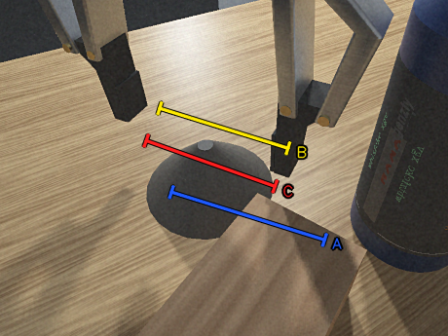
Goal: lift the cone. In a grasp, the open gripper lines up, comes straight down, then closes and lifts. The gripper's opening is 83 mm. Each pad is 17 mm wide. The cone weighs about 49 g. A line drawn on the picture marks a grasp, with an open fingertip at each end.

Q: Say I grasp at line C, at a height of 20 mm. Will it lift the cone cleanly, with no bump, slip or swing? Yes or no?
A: No
